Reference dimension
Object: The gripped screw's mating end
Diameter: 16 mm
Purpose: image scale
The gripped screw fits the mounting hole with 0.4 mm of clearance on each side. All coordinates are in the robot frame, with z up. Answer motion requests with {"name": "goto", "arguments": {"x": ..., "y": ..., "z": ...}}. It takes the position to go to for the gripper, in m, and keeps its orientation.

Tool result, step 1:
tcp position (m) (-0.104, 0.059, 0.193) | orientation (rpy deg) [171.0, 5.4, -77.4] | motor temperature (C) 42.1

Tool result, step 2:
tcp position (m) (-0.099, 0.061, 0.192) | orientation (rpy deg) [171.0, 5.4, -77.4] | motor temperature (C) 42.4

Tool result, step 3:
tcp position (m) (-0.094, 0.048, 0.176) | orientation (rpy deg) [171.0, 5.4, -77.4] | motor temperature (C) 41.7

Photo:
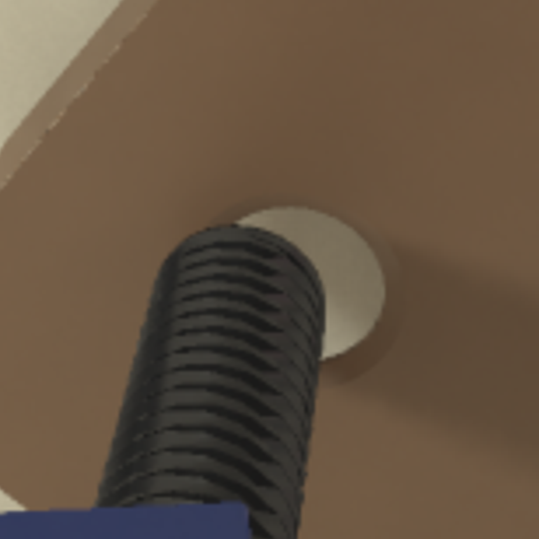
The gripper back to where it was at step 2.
{"name": "goto", "arguments": {"x": -0.099, "y": 0.061, "z": 0.192}}
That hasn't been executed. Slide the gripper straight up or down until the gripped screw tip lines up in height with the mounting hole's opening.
{"name": "goto", "arguments": {"x": -0.094, "y": 0.048, "z": 0.172}}
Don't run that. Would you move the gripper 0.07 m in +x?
{"name": "goto", "arguments": {"x": -0.024, "y": 0.048, "z": 0.176}}
